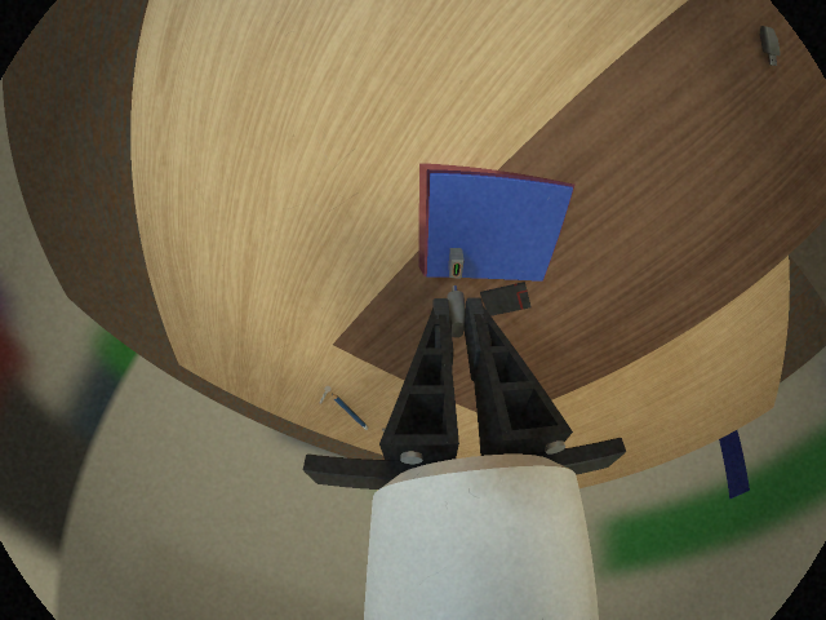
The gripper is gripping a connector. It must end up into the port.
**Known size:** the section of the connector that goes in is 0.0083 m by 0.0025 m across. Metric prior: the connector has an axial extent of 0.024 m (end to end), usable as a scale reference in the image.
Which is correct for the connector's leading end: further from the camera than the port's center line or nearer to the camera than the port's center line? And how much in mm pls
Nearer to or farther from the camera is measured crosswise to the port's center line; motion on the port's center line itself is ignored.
nearer, 6.0 mm

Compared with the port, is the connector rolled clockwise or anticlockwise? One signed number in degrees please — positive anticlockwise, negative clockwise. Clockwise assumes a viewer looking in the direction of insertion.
2.5
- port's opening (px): x=456, y=269
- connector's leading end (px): x=454, y=291
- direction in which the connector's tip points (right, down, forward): [0.03, -0.73, 0.68]
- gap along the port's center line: 23.1 mm
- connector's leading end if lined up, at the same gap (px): x=460, y=299
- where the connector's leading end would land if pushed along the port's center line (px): x=451, y=262
